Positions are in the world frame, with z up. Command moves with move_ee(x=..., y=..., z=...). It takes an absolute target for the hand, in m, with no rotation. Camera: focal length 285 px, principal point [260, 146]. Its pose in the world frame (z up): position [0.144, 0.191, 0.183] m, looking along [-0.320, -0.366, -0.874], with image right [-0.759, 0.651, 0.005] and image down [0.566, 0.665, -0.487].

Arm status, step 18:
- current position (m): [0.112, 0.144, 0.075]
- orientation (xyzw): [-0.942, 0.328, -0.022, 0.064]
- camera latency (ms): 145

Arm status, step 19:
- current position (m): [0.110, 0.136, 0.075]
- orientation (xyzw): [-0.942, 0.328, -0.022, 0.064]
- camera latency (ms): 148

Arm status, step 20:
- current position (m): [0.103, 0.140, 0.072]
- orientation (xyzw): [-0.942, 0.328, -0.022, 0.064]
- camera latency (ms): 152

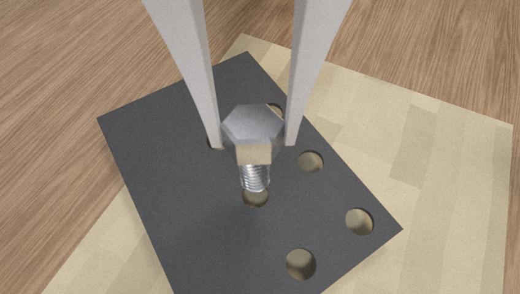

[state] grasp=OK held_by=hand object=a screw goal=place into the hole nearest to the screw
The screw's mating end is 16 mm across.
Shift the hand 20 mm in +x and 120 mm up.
move_ee(x=0.123, y=0.140, z=0.192)
